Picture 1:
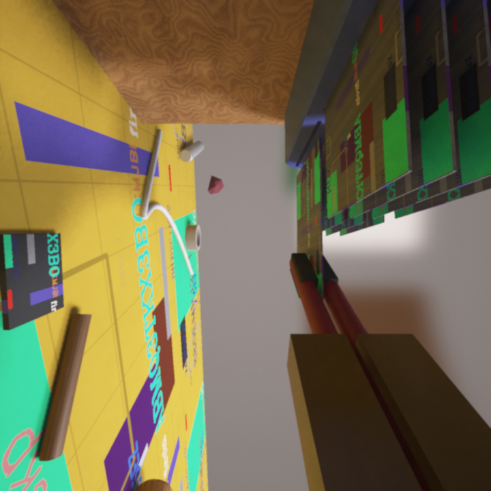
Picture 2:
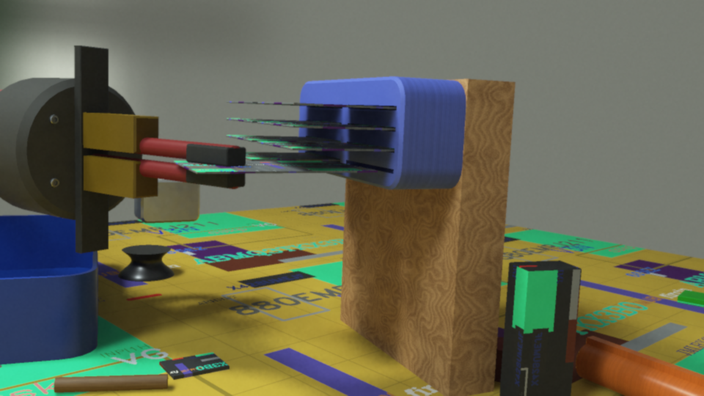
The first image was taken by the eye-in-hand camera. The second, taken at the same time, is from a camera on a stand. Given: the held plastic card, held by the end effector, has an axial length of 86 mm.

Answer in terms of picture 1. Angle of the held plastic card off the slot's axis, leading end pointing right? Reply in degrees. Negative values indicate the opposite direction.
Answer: 0
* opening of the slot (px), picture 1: [306, 147]
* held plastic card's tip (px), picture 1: [306, 160]
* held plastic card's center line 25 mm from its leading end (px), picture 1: [306, 200]
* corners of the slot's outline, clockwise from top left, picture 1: [317, 121], [322, 121], [298, 166], [295, 166]
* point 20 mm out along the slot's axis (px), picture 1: [306, 179]
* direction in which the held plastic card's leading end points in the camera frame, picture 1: [0.01, -1.00, 0.09]
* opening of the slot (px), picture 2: [368, 166]
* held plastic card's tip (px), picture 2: [353, 166]
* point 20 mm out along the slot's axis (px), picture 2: [332, 166]
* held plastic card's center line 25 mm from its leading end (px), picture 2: [308, 166]
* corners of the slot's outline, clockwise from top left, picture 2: [346, 159], [393, 169], [393, 173], [346, 163]
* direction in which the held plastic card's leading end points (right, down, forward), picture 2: [0.91, -0.02, 0.42]
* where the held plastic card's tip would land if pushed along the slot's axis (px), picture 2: [368, 166]
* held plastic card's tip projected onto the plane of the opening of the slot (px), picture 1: [306, 147]
